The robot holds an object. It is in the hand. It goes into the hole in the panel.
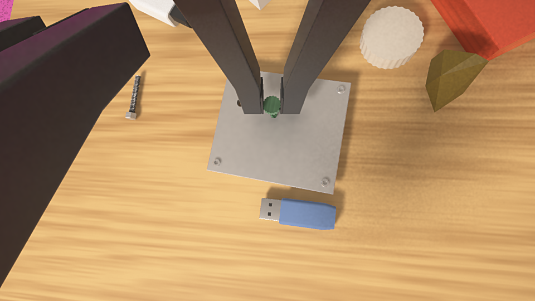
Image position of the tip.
(273, 115)
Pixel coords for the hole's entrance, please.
(241, 102)
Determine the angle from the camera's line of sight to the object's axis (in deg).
16°
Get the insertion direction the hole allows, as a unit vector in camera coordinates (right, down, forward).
[0.14, 0.15, 0.98]
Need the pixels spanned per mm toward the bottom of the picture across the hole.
1.6
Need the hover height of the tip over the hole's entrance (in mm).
1 mm
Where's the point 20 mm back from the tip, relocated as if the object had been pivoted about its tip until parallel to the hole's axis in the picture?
(268, 104)
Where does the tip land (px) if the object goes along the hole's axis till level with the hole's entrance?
(274, 115)
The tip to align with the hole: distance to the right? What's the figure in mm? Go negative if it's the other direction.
-20
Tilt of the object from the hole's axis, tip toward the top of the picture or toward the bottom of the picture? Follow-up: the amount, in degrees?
0°
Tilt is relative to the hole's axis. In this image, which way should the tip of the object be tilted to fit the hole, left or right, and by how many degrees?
Right, 4 degrees
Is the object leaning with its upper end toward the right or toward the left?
Its upper end is leaning toward the right.
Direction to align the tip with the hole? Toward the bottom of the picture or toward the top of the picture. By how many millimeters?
up, 9 mm
